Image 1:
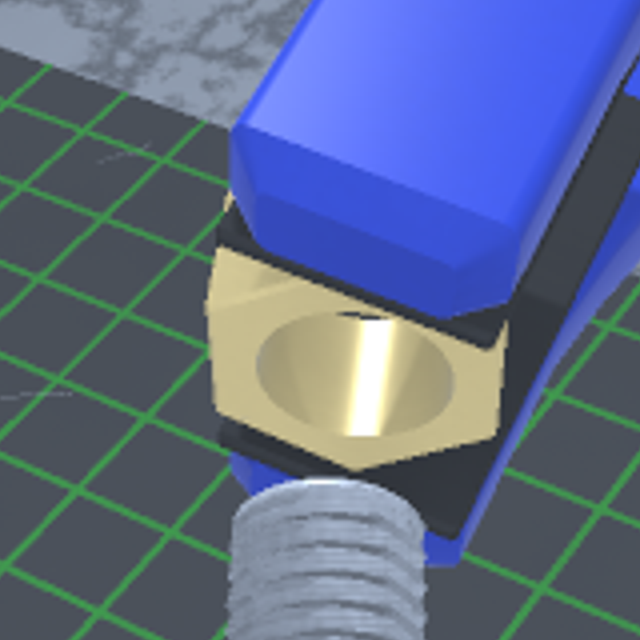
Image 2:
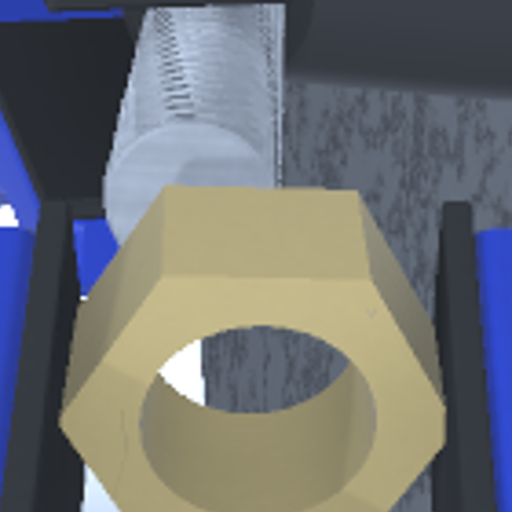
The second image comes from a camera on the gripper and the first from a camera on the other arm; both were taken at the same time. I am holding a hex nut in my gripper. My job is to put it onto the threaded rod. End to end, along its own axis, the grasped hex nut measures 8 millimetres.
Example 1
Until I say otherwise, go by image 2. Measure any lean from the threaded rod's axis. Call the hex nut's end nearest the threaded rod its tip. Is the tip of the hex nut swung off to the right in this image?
No.

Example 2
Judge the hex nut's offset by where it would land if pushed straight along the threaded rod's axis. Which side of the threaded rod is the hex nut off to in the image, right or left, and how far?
Right, 3.9 mm

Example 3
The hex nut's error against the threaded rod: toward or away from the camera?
Away

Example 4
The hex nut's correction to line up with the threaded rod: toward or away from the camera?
Toward

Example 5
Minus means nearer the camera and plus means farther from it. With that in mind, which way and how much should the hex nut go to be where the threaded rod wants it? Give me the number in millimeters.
-1.1 mm

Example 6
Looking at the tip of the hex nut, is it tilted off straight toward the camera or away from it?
Toward

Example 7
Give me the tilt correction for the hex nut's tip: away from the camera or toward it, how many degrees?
Away from the camera, 6°
